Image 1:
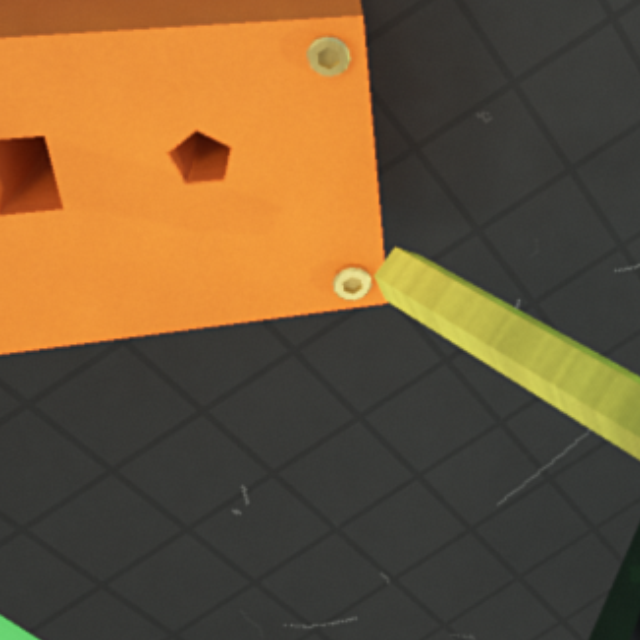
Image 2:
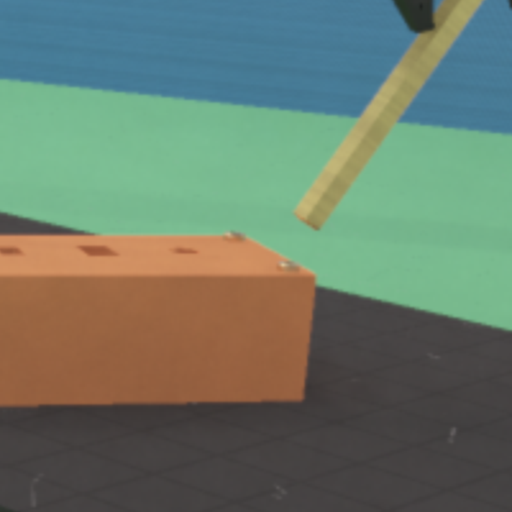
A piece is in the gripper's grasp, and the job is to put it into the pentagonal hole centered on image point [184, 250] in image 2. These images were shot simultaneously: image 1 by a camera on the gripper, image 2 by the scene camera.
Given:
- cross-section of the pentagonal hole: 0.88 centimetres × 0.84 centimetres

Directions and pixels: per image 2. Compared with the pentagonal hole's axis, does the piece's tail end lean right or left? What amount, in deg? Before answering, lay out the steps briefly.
Tip at (306, 222)
50 mm back along its center line: (419, 63)
If it were straight, that would be at (327, 29)
The difference has a component of 97.9 px right
At about 3.96 px/mm, that's 97.9 / 3.96 = 24.7 mm
Its tail end leans asin(24.7 / 50) = 30° that way, so its tip points left
Final answer: Right, 30 degrees

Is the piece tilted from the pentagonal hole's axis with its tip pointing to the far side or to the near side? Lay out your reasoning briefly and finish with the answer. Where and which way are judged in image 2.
If it were straight, the piece would be seen about 80° from end-on
It's seen about 95° from end-on
Its tail end leans 95 - 80 = 15° to the far side, so its tip points to the near side
Final answer: Near side

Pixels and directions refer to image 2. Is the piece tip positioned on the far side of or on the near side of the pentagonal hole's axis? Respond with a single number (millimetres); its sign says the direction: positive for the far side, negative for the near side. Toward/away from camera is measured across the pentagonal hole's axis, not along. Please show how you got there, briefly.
Image 2: tip at (306, 222), pentagonal hole at (184, 250)
Image 1: tip at (395, 271), pentagonal hole at (201, 159)
Let g be the gap along the axis, d the offset away from image 2's camera, and s the offset to the right in image 2
s ≈ 31.4 mm
In image 2 it looks 9.7 mm out along the axis: 0.98 g + 0.19 d - 0.01 s = 9.7
In image 1 it looks 9.4 mm out along the axis: 0.42 g - 0.91 d = 9.4
Solving: g = 11.2 mm, d = -5.2 mm
Final answer: -5.2

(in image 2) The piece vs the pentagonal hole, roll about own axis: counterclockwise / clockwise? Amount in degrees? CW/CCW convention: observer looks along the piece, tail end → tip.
0 degrees

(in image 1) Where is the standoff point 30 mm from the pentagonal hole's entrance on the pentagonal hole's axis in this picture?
(171, 261)

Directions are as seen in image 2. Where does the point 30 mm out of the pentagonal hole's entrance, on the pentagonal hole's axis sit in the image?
(194, 140)

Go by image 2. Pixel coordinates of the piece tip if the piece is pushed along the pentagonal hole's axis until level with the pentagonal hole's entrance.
(301, 264)

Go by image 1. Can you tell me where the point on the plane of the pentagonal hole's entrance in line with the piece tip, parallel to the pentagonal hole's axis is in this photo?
(390, 236)
